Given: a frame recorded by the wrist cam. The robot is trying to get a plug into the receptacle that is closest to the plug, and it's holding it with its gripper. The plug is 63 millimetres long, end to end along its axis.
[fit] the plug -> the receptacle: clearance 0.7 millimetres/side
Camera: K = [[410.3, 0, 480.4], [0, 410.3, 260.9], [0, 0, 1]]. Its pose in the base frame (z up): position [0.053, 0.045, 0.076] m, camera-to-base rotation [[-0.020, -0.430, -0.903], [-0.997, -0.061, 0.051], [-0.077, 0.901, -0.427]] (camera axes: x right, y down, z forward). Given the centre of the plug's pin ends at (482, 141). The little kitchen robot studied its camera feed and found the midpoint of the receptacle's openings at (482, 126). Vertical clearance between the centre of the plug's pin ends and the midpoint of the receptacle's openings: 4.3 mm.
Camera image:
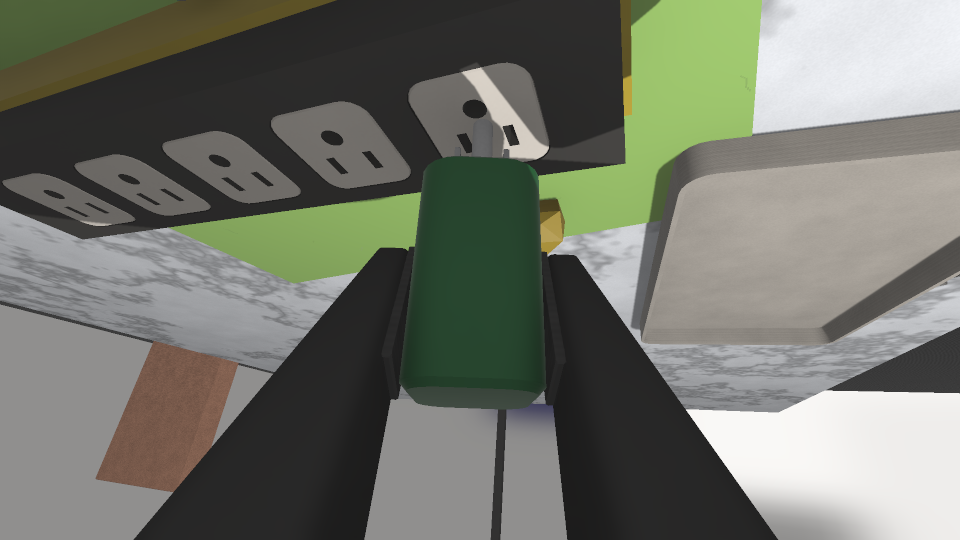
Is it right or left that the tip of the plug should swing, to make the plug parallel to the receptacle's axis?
right

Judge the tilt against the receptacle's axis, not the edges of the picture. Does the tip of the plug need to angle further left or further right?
Further right

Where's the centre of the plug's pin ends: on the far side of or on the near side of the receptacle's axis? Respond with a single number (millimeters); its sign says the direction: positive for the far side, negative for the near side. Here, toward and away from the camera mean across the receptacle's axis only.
1.0

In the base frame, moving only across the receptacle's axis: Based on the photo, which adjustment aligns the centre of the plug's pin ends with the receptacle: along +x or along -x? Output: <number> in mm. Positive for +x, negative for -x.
1.0

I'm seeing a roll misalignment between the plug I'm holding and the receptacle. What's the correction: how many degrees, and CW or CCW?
20° CCW

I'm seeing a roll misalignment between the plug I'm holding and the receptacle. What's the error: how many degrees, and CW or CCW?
20° CW

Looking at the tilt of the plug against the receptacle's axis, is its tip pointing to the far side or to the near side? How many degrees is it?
1° to the far side

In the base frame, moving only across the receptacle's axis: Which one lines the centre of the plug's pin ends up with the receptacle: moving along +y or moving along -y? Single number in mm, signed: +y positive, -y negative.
0.3

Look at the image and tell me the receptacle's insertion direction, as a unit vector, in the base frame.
[0.00, 0.00, -1.00]

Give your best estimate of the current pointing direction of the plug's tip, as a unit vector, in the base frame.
[-0.01, 0.05, -1.00]

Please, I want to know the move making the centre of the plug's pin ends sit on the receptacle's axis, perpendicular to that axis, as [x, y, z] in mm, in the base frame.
[1.0, 0.3, 0.0]
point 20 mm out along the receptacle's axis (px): (475, 190)
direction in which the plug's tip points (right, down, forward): [0.03, -0.90, 0.44]
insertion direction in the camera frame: [0.08, -0.90, 0.43]
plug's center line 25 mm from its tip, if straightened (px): (474, 226)
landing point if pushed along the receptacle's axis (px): (483, 129)
